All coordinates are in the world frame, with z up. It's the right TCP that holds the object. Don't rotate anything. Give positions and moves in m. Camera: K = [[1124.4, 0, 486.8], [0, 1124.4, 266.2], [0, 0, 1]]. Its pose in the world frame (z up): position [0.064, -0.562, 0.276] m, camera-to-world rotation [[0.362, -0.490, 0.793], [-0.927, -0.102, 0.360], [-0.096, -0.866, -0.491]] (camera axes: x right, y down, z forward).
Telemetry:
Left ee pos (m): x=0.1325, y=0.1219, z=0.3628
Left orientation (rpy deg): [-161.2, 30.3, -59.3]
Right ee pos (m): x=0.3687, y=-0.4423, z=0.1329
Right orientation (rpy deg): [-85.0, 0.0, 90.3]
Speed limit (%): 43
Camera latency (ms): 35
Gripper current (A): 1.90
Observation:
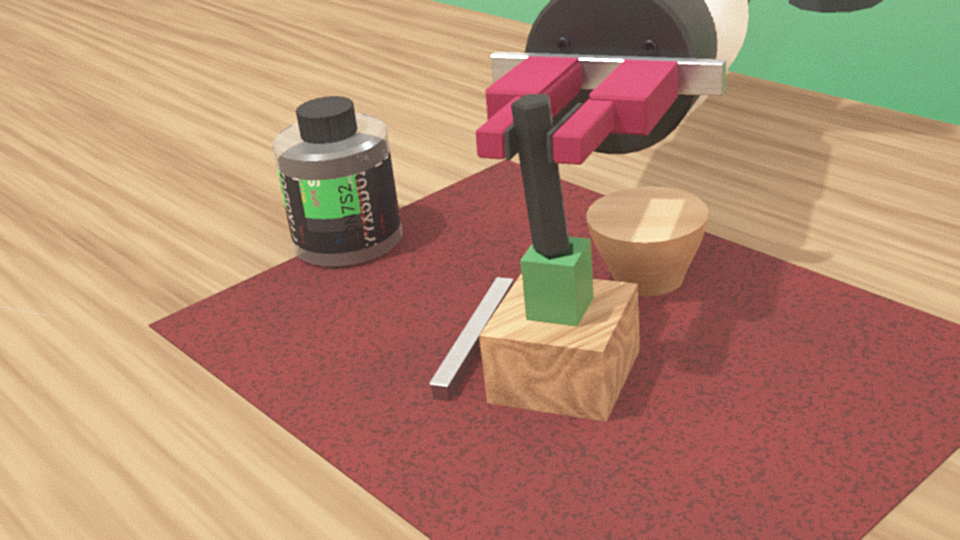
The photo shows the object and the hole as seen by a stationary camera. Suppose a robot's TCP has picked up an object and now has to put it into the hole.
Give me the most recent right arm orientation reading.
[-85.0, 0.0, 90.3]

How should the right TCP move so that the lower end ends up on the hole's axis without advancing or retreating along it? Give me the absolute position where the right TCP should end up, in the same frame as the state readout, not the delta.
x=0.3692, y=-0.4430, z=0.1329
